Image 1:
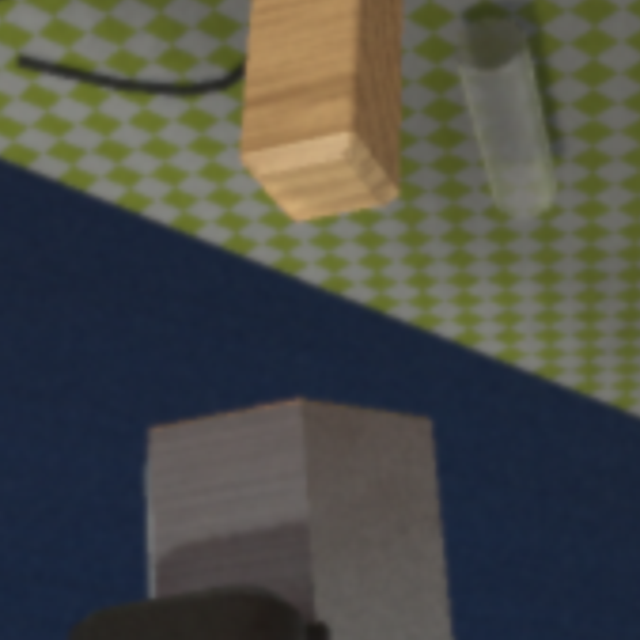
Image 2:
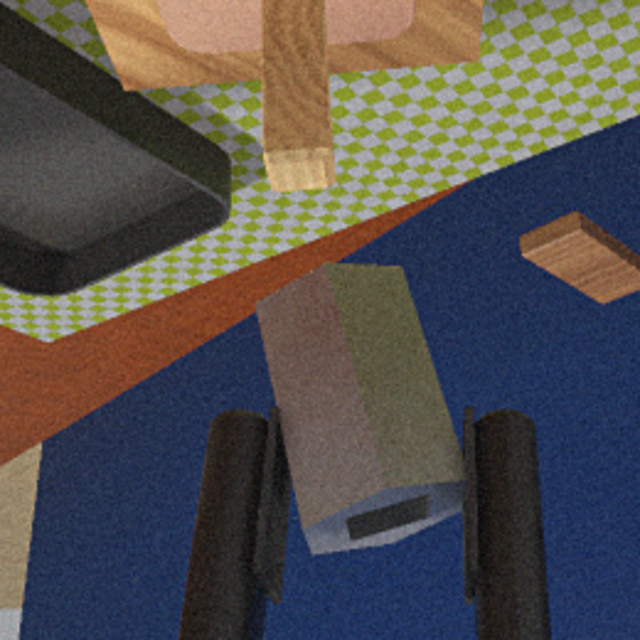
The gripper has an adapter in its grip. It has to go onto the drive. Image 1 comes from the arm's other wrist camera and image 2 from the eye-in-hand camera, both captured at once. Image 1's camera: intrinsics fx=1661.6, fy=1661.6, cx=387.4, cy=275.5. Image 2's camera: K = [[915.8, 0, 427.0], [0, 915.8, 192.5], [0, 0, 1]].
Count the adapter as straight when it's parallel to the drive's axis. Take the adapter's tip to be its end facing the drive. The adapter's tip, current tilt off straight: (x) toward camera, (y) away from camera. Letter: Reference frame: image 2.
y
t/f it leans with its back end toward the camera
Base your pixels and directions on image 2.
true
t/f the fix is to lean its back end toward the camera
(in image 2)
false
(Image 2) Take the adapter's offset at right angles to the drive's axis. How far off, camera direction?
3.2 mm too far from the camera.
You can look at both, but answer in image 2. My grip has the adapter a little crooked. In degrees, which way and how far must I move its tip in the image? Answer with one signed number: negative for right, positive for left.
-10°
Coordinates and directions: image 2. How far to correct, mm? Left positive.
3.5 mm
